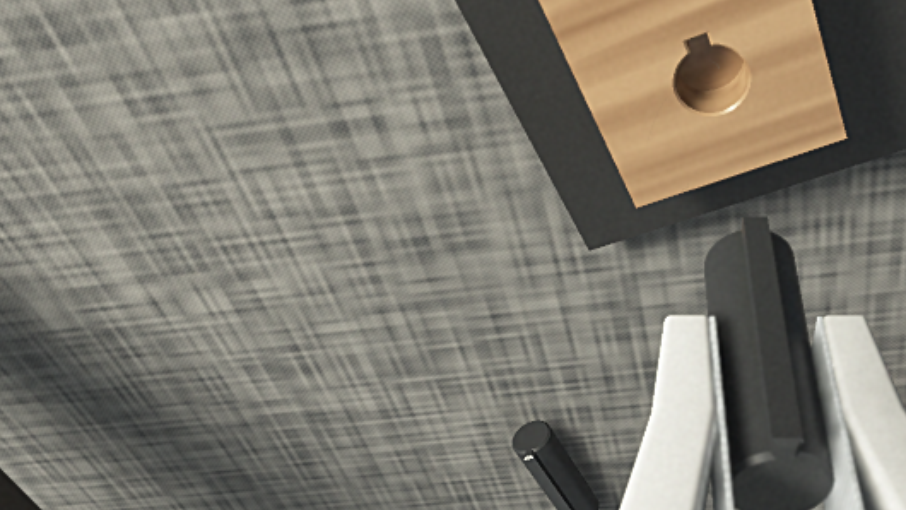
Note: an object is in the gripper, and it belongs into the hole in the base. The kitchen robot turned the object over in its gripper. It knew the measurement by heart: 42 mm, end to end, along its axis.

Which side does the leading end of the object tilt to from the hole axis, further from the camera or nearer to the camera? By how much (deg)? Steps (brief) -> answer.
If it were straight, the object would be seen about 39° from end-on
It's seen about 41° from end-on
Its rear end leans 41 - 39 = 2° further from the camera, so its leading end points nearer to the camera
Final answer: Nearer, 2°

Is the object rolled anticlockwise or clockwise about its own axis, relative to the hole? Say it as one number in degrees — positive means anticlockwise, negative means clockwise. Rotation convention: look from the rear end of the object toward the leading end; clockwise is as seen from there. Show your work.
Across its leading end, its midline runs from (708, 261) to (788, 261)
Matched to the hole, that would run from (710, 273) to (787, 250)
So it's rolled about 22° clockwise
Final answer: -22

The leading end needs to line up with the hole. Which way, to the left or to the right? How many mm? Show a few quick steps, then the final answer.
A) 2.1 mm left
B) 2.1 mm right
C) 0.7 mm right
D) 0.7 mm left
Leading end at (748, 261), hole at (711, 81)
Gap along the axis ≈ 57.3 mm
Pushed straight in, it lands at (721, 73)
Its miss has a component of 10.8 px to the right
Scale that way ≈ 5.25 px/mm
Offset = 10.8 / 5.25 = 2.1 mm
Final answer: A

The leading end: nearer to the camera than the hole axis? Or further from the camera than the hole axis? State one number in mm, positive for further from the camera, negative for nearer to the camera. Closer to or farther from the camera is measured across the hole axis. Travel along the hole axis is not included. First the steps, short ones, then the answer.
Leading end at (748, 261), hole at (711, 81)
Gap along the axis ≈ 57.3 mm
Pushed straight in, it lands at (721, 73)
Its miss has a component of 6.1 px nearer to the camera
Scale that way ≈ 4.8 px/mm
Offset = 6.1 / 4.8 = 1.3 mm
Final answer: -1.3
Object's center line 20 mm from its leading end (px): (761, 358)
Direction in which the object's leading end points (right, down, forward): [0.00, -0.74, 0.67]
